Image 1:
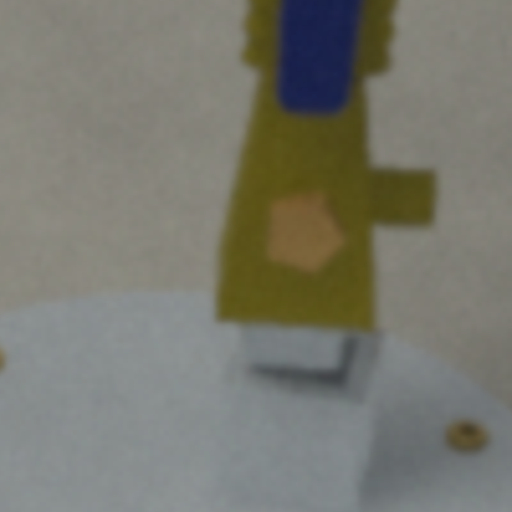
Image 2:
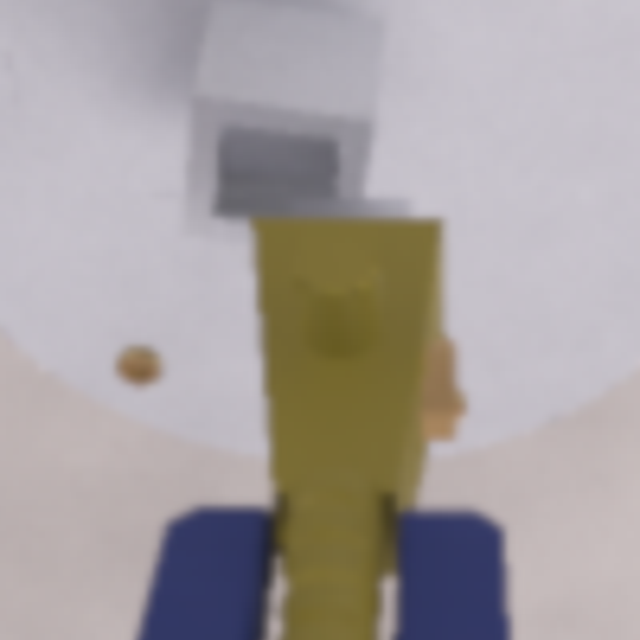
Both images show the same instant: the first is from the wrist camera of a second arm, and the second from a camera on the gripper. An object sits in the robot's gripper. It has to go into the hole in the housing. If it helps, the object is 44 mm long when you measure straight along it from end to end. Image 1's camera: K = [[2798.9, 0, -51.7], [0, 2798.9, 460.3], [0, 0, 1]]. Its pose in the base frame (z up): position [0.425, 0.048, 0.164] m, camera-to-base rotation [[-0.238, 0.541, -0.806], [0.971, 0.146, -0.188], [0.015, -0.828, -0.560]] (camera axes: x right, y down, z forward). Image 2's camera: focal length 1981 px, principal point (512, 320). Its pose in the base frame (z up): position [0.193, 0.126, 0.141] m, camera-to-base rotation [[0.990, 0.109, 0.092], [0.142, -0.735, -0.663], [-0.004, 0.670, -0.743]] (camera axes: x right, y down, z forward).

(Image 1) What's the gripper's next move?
Turn the object 9° clockwise, as seen from its back end. Shift the object 1.4 mm right and 6.6 mm farther from the camera. Then push it straight in.

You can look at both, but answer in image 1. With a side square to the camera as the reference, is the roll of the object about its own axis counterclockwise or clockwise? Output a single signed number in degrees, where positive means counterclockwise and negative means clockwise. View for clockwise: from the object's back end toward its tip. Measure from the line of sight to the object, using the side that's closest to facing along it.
2
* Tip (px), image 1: (291, 341)
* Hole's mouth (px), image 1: (304, 356)
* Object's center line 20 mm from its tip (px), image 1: (307, 159)
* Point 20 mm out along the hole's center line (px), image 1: (322, 177)
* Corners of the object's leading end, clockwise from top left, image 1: (247, 315), (336, 320), (336, 369), (245, 363)
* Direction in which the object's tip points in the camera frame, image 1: [0.00, 0.81, 0.58]
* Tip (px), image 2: (355, 241)
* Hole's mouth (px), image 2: (276, 179)
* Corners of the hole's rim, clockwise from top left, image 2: (220, 123), (342, 140), (329, 233), (211, 217)
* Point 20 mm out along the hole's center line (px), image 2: (250, 352)
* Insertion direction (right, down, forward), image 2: [0.00, -0.67, 0.74]
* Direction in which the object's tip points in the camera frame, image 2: [-0.02, -0.68, 0.74]
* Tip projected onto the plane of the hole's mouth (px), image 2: (359, 197)
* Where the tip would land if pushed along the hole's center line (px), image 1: (286, 390)
